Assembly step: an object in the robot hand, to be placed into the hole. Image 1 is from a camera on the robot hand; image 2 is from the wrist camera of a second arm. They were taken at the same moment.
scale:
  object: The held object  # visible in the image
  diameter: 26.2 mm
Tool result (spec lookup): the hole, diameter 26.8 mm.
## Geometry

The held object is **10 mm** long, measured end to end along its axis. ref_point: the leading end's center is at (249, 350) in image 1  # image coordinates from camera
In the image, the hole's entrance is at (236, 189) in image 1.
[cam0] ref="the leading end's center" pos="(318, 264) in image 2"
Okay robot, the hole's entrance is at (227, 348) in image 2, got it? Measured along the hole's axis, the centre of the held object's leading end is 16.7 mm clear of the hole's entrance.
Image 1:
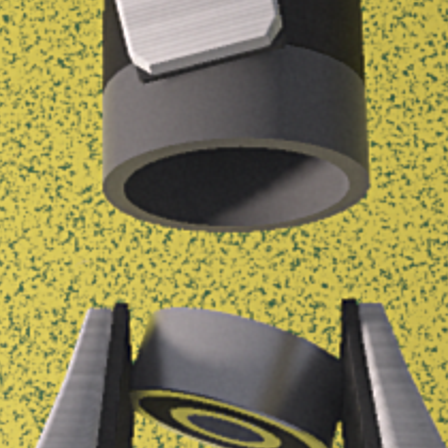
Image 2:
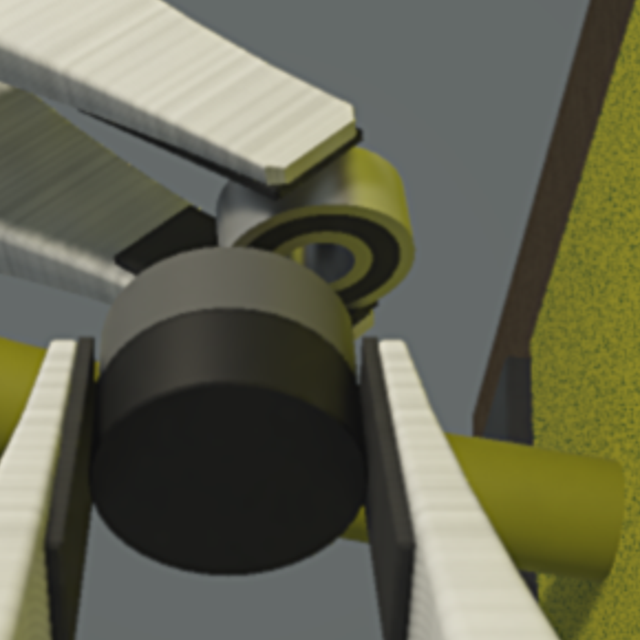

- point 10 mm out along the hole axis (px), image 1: (238, 270)
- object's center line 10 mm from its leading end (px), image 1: (226, 425)
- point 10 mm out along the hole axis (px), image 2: (227, 298)
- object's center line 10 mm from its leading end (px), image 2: (310, 205)
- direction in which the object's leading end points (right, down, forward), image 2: [0.08, 0.84, -0.53]
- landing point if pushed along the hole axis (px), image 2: (325, 345)
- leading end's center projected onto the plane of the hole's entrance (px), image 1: (246, 223)
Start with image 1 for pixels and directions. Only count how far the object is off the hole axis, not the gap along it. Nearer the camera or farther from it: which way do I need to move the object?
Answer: Nearer the camera.
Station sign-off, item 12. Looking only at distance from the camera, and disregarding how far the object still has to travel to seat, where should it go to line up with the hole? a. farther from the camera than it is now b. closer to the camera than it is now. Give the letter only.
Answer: b
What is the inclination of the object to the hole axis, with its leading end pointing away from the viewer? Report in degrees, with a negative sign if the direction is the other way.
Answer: 2.6
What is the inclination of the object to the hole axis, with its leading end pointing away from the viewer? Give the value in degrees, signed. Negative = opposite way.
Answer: 2.6
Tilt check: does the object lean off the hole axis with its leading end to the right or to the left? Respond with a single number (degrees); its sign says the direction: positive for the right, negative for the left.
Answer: 17.5
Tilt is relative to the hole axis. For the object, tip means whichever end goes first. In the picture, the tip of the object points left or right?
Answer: right
